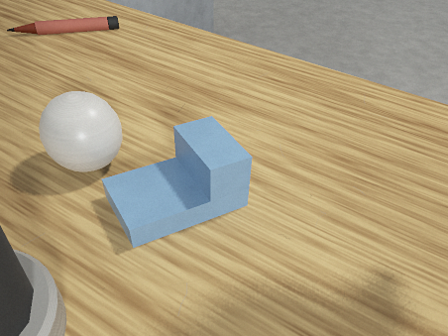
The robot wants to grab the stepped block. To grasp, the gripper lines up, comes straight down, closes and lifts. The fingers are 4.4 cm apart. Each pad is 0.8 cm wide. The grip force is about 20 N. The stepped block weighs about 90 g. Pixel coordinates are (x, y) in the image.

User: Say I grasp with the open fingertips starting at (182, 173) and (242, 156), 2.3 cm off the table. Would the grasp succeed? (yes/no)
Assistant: yes
